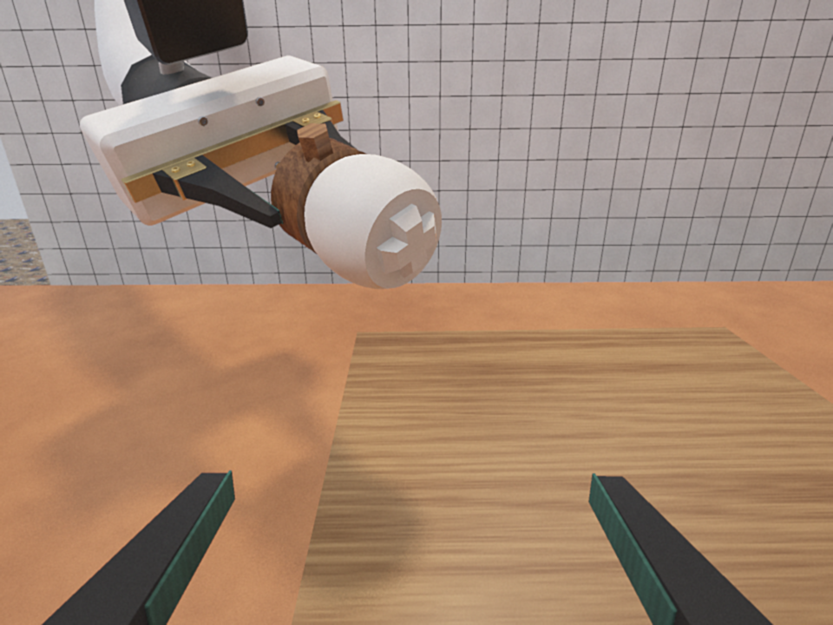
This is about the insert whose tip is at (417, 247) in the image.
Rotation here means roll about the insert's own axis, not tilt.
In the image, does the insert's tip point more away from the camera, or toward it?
toward
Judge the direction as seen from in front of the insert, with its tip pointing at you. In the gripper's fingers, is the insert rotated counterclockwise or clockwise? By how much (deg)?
counterclockwise, 5 degrees
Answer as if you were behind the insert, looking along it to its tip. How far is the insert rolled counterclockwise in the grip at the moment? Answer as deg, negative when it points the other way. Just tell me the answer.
-5
